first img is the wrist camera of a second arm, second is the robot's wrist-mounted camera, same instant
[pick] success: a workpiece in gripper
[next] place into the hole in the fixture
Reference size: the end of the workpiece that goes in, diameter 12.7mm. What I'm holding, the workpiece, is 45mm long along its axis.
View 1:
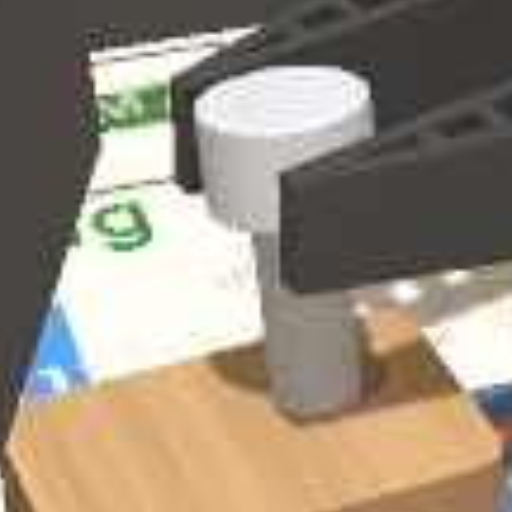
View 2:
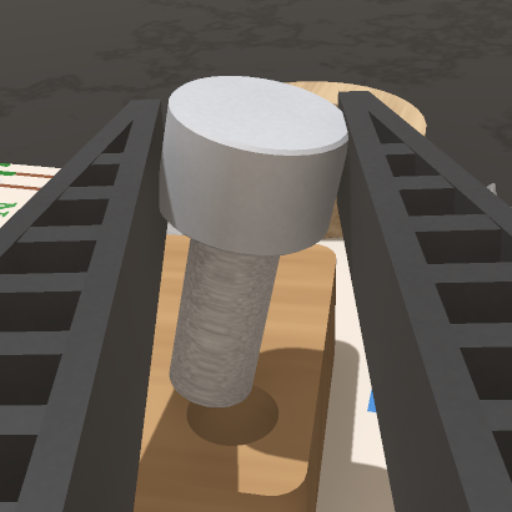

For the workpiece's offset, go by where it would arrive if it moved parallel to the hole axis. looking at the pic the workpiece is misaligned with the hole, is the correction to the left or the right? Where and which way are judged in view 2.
to the right

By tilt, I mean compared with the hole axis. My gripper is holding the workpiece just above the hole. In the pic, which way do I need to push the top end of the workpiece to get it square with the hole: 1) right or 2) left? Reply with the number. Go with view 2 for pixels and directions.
2

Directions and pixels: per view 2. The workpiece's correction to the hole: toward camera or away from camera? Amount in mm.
Toward camera, 6 mm.

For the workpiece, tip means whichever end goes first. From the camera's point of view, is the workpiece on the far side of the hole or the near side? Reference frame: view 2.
The far side
